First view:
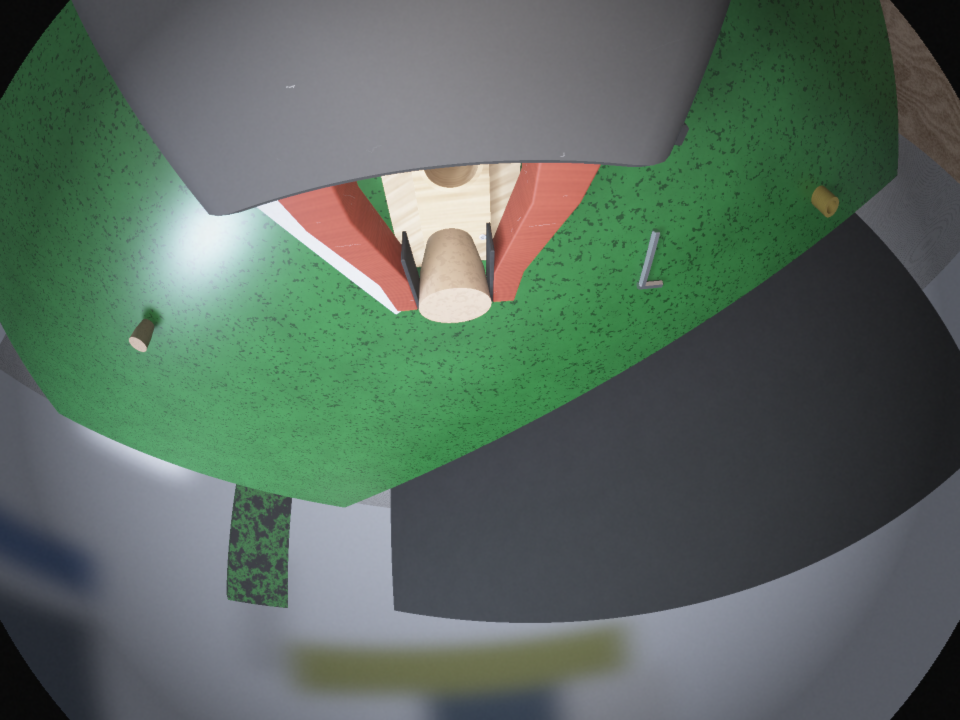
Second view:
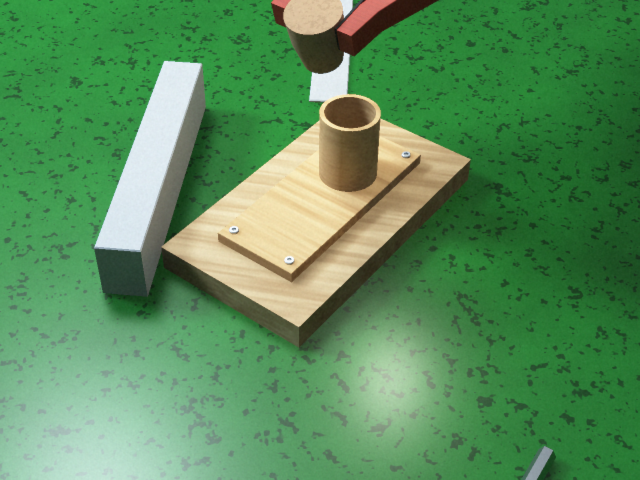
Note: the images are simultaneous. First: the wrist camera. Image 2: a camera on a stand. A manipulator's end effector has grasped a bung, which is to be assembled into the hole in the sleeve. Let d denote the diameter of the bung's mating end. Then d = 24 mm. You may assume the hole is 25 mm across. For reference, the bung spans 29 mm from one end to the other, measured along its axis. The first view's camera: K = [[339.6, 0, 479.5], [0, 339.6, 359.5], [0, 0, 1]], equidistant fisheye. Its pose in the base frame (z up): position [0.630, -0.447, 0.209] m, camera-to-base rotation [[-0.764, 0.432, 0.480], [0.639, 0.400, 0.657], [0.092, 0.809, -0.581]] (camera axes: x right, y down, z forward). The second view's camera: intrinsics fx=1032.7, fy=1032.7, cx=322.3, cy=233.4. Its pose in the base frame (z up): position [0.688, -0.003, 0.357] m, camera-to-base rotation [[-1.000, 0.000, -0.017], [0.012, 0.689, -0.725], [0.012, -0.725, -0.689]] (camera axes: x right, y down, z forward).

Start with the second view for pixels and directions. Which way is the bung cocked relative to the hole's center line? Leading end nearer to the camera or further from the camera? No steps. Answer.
Further
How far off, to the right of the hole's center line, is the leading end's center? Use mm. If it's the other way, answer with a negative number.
-13
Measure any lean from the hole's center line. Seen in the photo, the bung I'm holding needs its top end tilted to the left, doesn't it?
No
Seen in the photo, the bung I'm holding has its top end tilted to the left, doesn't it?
Yes
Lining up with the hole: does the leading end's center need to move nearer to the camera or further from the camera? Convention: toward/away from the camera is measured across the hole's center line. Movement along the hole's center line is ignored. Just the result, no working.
Further
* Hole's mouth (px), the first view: (450, 164)
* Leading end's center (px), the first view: (449, 243)
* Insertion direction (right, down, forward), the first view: [-0.09, -0.81, 0.58]
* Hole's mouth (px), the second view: (350, 112)
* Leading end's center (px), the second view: (323, 58)
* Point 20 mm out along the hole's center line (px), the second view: (351, 77)
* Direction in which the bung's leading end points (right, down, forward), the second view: [0.15, 0.53, 0.83]
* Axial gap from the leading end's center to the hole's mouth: 39 mm
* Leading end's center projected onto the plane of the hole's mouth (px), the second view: (322, 128)
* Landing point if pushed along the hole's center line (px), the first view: (447, 198)
